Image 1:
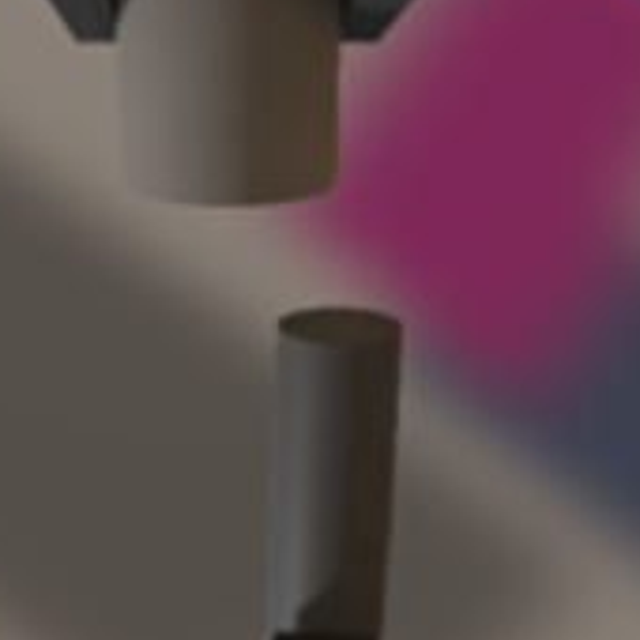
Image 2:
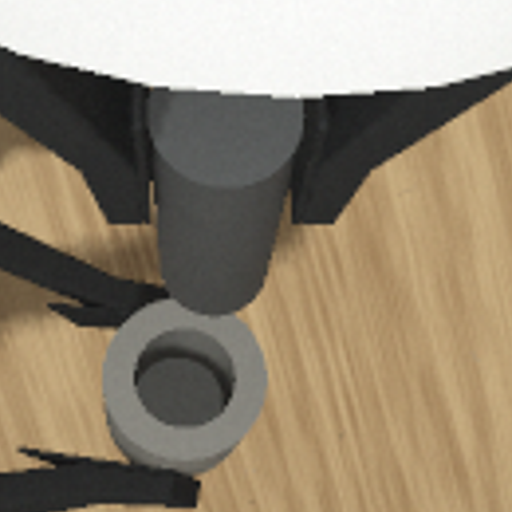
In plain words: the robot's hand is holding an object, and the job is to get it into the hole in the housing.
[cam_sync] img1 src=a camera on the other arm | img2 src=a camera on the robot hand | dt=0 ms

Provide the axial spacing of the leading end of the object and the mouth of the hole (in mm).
21.4
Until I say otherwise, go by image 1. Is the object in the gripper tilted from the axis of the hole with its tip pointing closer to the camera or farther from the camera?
farther
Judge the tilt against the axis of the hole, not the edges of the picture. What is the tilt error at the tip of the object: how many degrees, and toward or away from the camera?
3° away from the camera
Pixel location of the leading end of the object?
(339, 325)
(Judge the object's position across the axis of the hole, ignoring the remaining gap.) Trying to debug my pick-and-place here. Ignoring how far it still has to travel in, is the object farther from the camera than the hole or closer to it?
Farther
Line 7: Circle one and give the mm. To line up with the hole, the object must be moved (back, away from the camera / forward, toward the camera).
Forward, toward the camera, 2.2 mm
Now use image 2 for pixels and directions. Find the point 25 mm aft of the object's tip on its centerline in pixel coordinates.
(217, 219)
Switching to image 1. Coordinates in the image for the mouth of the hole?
(227, 179)
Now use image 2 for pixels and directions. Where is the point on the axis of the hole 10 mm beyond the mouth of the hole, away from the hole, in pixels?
(187, 368)
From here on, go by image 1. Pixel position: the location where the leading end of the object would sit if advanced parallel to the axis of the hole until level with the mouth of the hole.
(344, 176)
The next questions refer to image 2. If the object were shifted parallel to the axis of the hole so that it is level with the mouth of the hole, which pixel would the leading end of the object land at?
(205, 293)
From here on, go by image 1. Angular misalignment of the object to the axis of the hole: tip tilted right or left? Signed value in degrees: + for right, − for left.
0
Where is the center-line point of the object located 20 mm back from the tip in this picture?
(334, 455)
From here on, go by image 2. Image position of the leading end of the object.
(213, 263)
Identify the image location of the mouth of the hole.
(184, 377)
